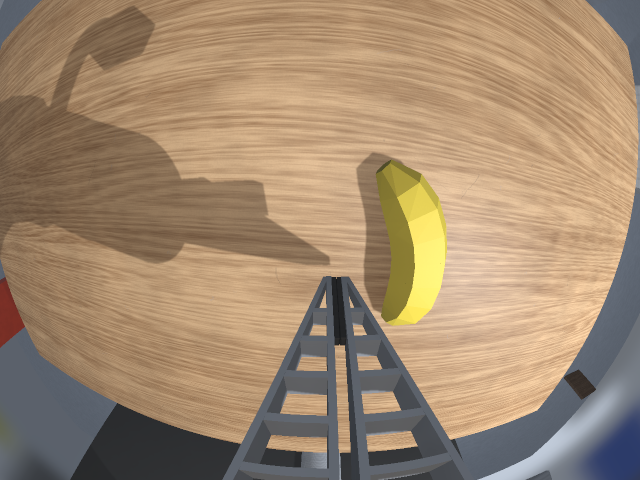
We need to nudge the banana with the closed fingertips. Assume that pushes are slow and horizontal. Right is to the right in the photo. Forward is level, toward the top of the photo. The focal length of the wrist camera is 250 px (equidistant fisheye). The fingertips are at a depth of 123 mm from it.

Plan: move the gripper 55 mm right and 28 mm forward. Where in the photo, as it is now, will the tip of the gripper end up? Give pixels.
(445, 226)

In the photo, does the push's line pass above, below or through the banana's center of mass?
Above it

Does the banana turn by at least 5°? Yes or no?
Yes
